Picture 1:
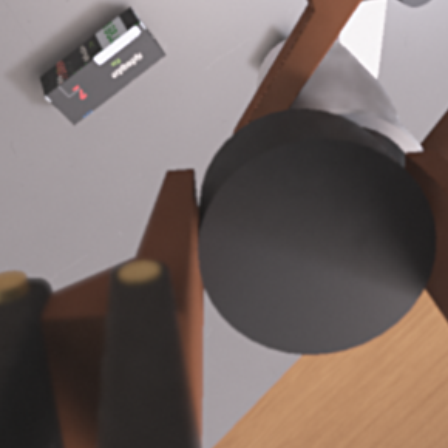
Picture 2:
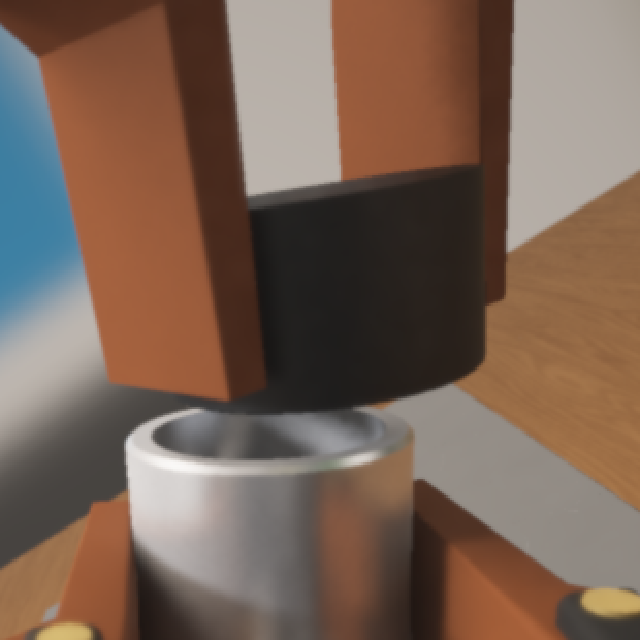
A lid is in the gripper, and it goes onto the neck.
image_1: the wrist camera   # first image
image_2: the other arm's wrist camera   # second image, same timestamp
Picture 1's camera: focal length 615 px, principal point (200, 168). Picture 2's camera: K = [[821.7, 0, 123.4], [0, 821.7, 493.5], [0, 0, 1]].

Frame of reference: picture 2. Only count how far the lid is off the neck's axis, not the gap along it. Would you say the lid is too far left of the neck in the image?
No
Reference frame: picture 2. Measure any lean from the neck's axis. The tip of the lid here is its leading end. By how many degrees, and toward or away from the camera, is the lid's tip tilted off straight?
4 degrees, away from the camera.
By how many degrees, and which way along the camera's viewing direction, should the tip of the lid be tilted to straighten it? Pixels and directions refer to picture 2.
4° toward the camera
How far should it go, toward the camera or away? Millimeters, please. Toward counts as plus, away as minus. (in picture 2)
+6.9 mm
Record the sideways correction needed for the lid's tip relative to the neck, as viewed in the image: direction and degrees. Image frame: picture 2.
Left, 4°
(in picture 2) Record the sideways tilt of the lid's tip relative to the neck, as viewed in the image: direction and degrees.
Right, 4°
